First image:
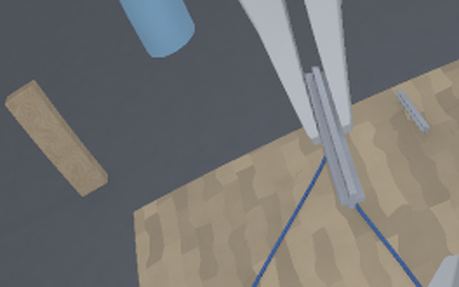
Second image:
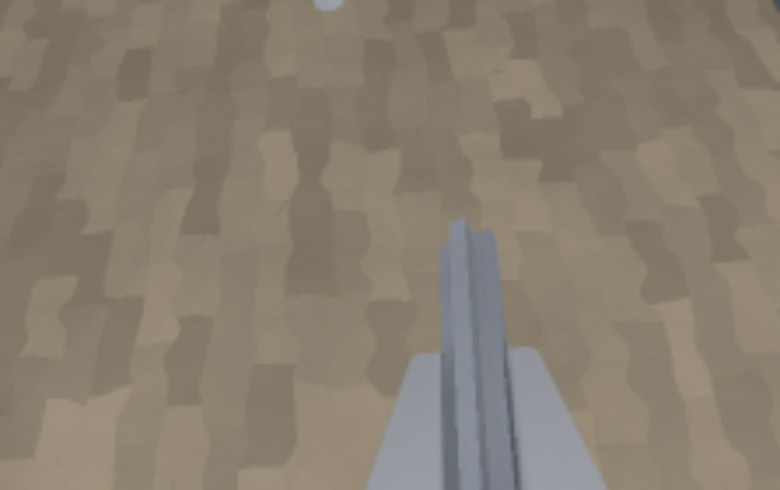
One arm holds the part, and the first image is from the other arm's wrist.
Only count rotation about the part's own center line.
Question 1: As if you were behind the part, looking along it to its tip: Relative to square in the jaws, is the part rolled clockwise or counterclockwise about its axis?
counterclockwise

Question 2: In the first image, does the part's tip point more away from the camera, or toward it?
toward
